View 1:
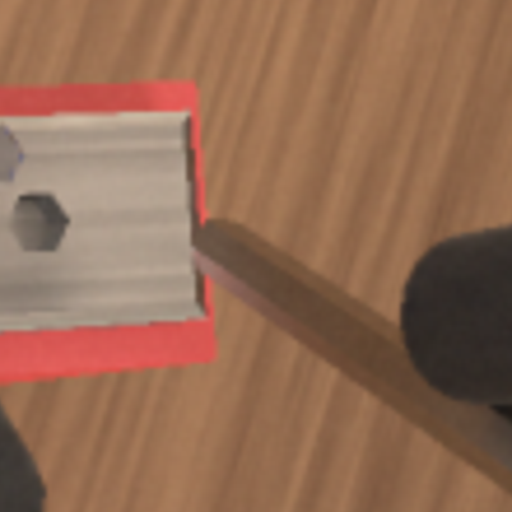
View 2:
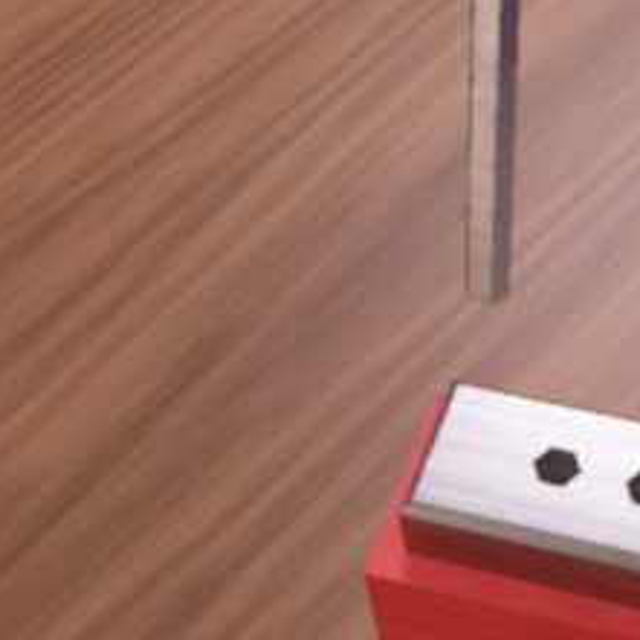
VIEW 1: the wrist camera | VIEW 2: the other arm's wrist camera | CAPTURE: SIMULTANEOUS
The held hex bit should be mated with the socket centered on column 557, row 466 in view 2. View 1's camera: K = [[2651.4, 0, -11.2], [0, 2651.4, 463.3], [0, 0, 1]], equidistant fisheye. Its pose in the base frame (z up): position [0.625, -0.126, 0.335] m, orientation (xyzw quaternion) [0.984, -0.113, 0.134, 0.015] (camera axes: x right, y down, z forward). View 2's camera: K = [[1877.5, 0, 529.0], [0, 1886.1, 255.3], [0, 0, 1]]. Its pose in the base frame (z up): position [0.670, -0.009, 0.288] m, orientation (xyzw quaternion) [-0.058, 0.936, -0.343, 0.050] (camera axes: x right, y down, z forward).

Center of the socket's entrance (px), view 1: (38, 222)
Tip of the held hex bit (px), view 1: (216, 244)
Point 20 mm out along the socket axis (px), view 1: (111, 200)
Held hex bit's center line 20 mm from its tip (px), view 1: (317, 313)
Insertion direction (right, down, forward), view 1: [-0.27, 0.00, 0.96]
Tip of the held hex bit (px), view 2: (487, 294)
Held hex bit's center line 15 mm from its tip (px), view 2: (490, 162)
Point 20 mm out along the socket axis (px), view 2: (548, 352)
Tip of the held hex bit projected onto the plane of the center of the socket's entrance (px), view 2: (501, 422)
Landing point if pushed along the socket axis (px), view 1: (126, 265)
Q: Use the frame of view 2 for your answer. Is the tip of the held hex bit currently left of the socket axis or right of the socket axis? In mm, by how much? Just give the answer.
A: 5.6 mm left
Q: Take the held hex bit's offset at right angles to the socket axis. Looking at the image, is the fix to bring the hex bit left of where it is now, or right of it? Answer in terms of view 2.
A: The fix is to bring it right.
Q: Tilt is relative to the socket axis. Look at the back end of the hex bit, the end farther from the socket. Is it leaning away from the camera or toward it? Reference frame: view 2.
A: Away
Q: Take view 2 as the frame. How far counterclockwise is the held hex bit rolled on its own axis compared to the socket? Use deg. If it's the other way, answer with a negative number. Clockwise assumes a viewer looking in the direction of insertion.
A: -5
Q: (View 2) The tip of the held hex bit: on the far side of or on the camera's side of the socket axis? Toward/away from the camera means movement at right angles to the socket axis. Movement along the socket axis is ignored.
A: Far side
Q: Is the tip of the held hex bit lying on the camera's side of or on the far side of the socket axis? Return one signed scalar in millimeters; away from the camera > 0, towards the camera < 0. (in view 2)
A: 6.5
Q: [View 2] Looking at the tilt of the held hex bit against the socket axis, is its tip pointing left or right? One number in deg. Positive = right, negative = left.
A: -6
